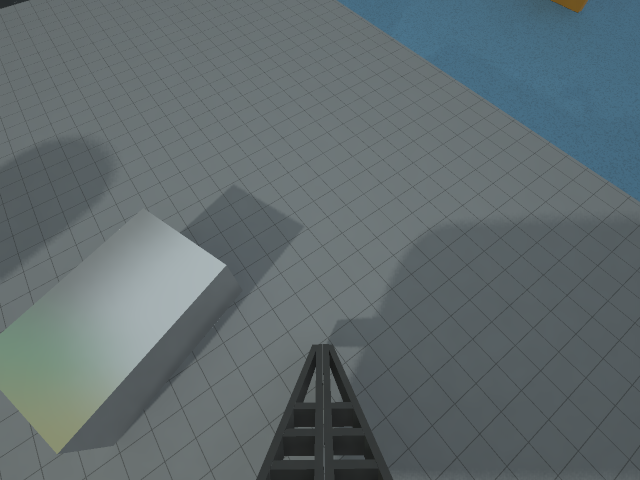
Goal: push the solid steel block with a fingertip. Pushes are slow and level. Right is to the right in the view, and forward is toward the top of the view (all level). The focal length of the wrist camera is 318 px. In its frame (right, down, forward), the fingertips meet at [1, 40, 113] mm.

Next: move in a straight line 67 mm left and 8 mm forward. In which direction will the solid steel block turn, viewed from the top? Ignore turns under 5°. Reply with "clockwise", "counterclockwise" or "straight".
straight

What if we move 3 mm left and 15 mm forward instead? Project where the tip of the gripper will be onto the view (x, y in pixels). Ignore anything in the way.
[314, 309]
